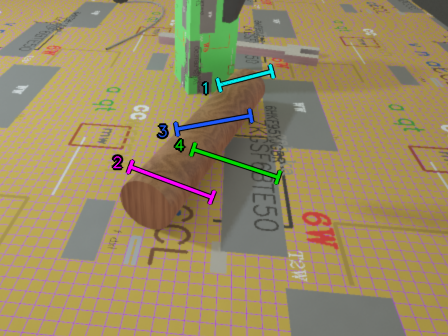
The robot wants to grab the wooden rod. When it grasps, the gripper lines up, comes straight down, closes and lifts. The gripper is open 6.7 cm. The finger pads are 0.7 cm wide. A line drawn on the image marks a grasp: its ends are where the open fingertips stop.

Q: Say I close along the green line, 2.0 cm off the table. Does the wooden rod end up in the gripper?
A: No
